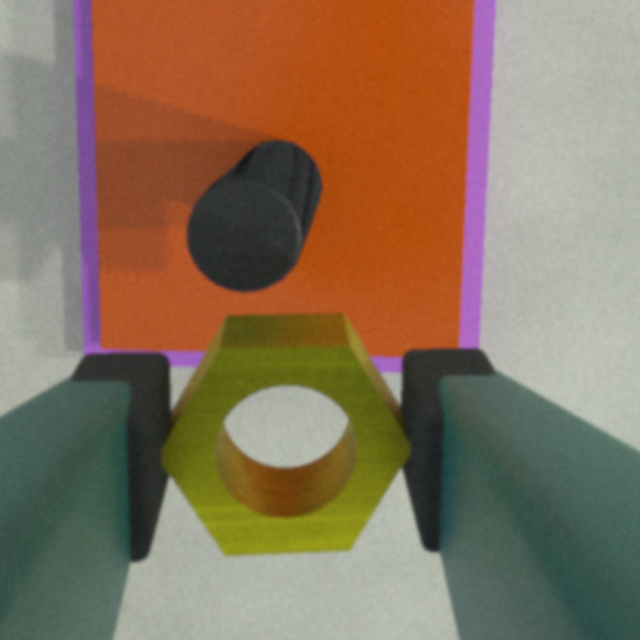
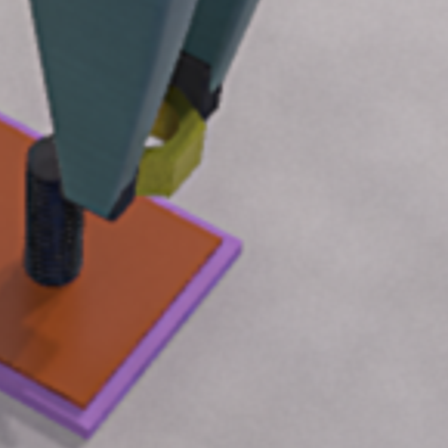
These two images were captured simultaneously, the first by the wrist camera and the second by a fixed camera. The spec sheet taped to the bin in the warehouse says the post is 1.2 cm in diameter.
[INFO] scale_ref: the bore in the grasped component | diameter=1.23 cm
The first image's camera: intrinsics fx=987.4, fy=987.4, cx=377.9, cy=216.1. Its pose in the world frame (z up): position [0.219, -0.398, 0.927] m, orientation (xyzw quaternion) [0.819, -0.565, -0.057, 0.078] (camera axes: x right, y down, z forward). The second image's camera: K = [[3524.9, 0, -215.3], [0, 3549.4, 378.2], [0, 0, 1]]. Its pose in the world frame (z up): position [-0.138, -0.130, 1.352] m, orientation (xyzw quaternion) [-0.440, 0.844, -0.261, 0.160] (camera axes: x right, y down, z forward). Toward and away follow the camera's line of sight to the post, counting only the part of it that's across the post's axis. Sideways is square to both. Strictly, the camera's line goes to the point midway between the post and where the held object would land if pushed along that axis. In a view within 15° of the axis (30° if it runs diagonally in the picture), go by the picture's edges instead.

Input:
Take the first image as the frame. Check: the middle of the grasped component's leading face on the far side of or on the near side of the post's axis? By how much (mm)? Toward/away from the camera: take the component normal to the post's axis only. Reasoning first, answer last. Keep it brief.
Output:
The first image: leading end at (286, 408), post at (243, 237)
The second image: leading end at (141, 159), post at (56, 156)
Let g be the gap along the axis, d the offset away from the first image's camera, and s the offset to the right in the first image
s ≈ 10.1 mm
In the first image it looks 11.6 mm out along the axis: 0.25 g + 0.95 d - 0.2 s = 11.6
In the second image it looks -0.1 mm out along the axis: 0.63 g - 0.62 d + 0.47 s = -0.1
Solving: g = 5.1 mm, d = 13.0 mm
Answer: 13.0 mm to the far side
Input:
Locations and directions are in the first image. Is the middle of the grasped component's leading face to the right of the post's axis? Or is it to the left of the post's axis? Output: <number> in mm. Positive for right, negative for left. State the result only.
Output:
+10.1
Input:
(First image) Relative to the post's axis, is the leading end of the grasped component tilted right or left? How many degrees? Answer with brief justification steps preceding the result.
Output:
Leading end at (286, 408)
10 mm back along its center line: (286, 452)
If it were straight, that would be at (275, 451)
The difference has a component of 10.3 px right
At about 11.44 px/mm, that's 10.3 / 11.44 = 0.9 mm
Its tail end leans asin(0.9 / 10) = 5° that way, so its leading end points left
Answer: 5° left
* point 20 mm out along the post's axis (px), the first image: (208, 291)
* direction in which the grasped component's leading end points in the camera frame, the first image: [-0.09, -0.20, 0.98]
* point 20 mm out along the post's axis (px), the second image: (58, 87)
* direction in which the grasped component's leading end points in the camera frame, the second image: [-0.02, 0.64, 0.77]
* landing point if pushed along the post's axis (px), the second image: (140, 176)
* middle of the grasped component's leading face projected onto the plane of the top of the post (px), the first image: (291, 389)
